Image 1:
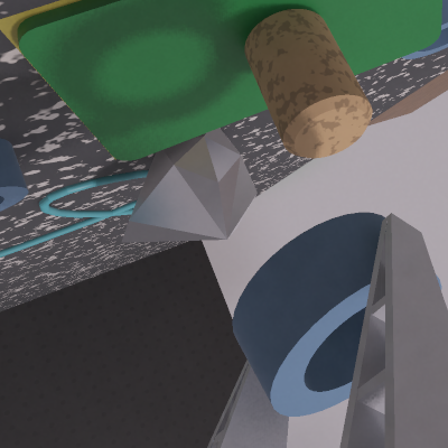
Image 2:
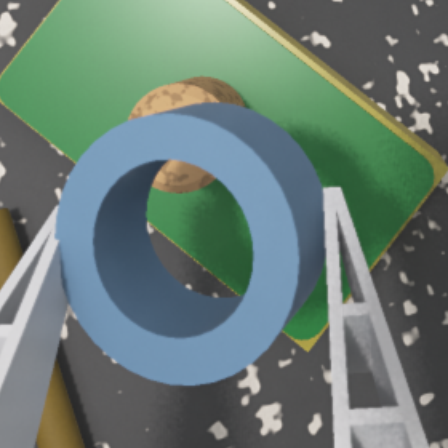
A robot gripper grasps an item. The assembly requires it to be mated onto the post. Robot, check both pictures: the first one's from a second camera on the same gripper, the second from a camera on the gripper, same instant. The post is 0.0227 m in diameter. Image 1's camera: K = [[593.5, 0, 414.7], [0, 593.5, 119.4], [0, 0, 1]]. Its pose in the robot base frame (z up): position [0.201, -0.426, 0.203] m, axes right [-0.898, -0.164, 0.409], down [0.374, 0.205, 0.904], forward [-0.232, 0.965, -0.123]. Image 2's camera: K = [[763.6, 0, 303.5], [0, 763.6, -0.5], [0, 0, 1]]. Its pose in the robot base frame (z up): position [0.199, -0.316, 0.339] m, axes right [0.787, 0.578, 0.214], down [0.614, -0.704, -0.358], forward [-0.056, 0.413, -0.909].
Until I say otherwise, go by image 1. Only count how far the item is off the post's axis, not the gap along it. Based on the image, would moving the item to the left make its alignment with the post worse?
Yes

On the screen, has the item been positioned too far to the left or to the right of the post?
It has been positioned too far to the left.

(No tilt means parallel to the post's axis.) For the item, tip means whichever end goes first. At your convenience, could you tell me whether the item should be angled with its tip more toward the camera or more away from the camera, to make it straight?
Toward

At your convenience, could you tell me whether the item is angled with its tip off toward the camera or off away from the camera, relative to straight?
Away

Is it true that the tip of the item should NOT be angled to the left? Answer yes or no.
yes

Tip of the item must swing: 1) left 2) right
2
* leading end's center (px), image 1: (320, 282)
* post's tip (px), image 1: (331, 133)
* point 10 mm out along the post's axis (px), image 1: (348, 166)
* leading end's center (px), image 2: (216, 219)
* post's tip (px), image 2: (176, 139)
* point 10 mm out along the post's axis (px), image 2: (166, 146)
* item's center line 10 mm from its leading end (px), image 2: (189, 236)
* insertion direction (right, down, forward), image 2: [0.03, 0.05, 1.00]
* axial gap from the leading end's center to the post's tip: 32.0 mm
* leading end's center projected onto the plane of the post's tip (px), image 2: (239, 182)
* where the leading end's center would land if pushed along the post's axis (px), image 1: (270, 161)
